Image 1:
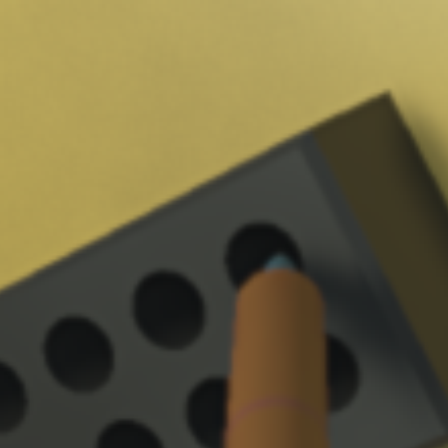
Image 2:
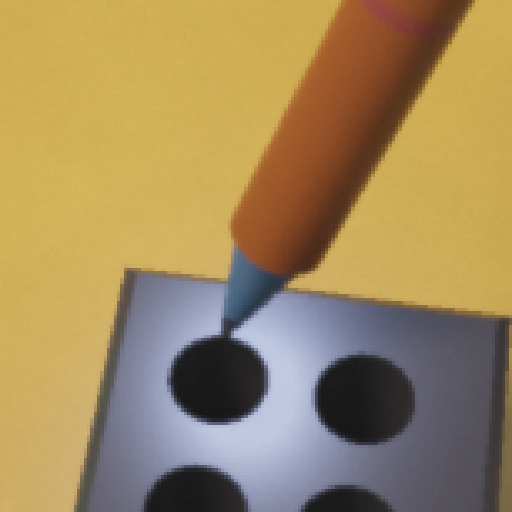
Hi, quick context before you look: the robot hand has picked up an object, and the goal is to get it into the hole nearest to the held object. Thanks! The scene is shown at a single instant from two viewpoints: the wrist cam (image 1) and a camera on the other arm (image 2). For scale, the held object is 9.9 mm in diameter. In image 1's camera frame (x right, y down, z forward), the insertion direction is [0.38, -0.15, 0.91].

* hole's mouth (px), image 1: (263, 263)
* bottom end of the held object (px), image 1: (280, 255)
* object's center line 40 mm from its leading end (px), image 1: (277, 416)
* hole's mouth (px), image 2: (218, 379)
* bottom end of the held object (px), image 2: (224, 334)
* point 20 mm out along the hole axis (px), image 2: (217, 278)
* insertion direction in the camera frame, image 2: [0.02, 0.50, 0.86]
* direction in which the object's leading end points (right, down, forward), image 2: [-0.32, 0.63, 0.70]
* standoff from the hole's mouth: 0.26 cm
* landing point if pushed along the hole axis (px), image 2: (224, 347)
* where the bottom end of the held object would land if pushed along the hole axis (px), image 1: (288, 250)

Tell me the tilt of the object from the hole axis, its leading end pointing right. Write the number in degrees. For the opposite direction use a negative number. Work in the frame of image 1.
-21

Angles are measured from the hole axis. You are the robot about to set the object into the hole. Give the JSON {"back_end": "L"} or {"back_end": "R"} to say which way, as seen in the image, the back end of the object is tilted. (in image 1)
{"back_end": "R"}

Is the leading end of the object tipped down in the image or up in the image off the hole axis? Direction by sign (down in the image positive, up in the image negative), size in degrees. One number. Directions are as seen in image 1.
-8

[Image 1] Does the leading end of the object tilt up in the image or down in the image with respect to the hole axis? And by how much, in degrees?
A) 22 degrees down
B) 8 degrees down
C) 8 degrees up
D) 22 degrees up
C

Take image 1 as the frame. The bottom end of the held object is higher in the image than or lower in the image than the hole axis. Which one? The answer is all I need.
higher
